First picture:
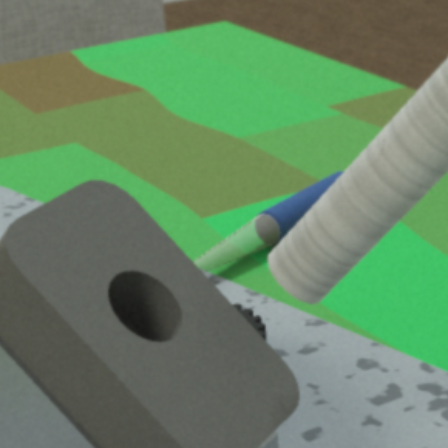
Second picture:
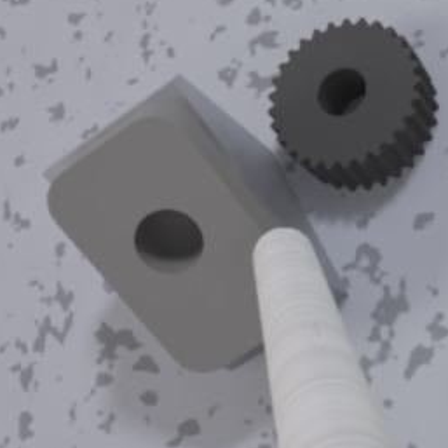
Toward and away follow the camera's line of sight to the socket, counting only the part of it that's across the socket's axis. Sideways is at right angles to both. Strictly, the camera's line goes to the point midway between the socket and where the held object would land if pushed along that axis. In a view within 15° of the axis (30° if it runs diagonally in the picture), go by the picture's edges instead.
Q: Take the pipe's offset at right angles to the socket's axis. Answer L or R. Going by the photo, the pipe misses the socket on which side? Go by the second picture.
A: R

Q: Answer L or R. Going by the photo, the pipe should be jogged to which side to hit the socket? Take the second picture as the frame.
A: L

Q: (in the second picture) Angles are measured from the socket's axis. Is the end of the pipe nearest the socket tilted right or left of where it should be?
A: left

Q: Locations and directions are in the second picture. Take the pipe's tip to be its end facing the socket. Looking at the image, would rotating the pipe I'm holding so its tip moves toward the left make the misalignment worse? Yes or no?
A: Yes

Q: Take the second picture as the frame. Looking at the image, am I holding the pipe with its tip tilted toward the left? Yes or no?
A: Yes

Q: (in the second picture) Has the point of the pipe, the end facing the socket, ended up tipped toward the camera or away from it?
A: Away from it

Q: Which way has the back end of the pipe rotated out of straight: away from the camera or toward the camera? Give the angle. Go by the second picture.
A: Toward the camera, 7°

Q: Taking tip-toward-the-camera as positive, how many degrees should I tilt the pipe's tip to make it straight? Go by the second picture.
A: 7 degrees

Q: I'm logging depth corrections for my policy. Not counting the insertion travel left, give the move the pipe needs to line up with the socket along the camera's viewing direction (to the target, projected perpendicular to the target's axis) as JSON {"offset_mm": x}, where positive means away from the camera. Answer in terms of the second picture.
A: {"offset_mm": 7.5}

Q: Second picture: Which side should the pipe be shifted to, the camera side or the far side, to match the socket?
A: The far side, 7.5 mm.

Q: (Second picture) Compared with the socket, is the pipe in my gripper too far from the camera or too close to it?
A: It's too close to the camera.
